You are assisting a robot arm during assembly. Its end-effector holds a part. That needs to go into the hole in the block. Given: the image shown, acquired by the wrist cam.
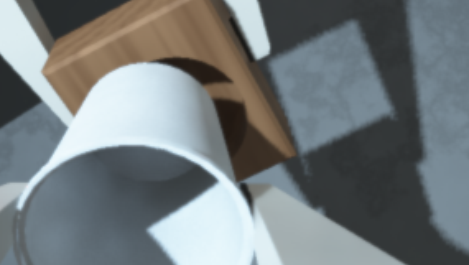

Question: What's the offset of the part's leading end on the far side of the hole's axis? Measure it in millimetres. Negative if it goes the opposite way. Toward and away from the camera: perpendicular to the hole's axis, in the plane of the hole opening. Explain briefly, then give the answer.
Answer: Leading end at (150, 125), hole at (177, 122)
Gap along the axis ≈ 9.0 mm
Pushed straight in, it lands at (151, 112)
Its miss has a component of 7.5 px towards the camera
Scale that way ≈ 2.69 px/mm
Offset = 7.5 / 2.69 = 2.8 mm
So: -2.8

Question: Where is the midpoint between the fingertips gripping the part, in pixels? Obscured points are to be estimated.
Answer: (142, 194)

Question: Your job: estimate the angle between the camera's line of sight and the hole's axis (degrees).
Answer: 28

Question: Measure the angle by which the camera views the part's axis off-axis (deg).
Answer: 29

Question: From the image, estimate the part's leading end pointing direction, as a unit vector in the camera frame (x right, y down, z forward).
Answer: [-0.06, -0.46, 0.89]

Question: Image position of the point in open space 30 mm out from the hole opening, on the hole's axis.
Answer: (175, 170)

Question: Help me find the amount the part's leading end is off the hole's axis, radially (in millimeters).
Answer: 9.2
